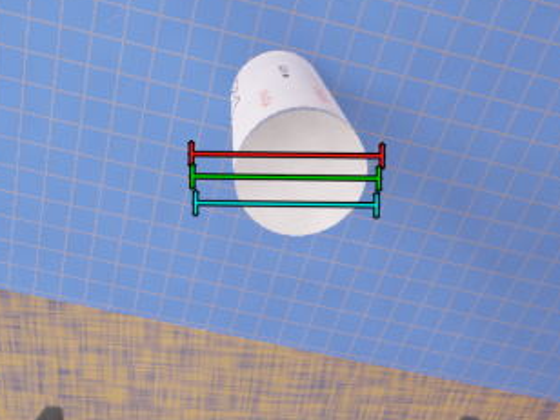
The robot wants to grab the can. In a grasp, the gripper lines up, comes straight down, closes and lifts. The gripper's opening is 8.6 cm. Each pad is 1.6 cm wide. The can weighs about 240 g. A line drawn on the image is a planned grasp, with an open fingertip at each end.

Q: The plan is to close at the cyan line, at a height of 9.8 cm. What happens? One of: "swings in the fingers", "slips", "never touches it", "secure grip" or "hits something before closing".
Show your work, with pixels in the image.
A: Open fingertips: [195, 202] and [376, 205]
Way in: clear.
The fingers overlap it by 3.6 cm from their tips.
They meet a corner or a slope.
That's too steep for friction to hold.
Answer: slips
